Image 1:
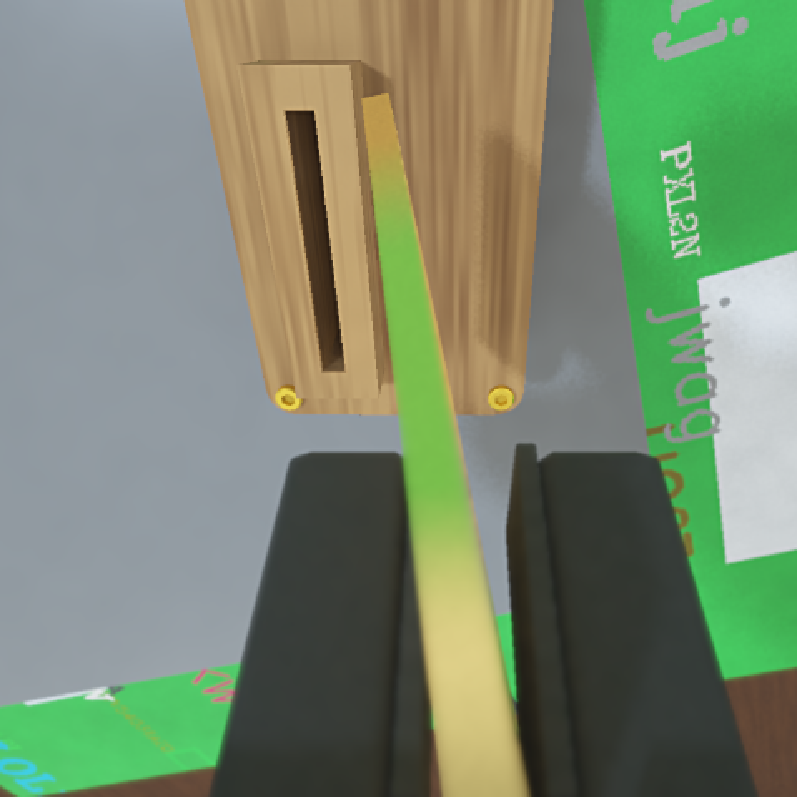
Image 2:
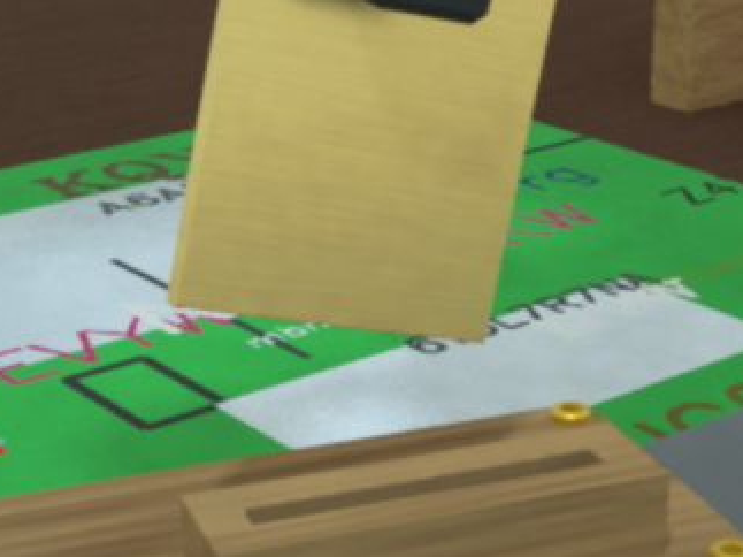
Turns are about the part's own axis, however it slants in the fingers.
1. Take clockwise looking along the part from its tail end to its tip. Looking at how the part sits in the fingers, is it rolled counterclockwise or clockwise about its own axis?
Counterclockwise
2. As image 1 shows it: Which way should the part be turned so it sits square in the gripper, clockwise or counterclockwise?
Clockwise
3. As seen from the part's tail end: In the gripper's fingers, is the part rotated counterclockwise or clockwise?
Counterclockwise
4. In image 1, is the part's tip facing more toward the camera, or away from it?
Away
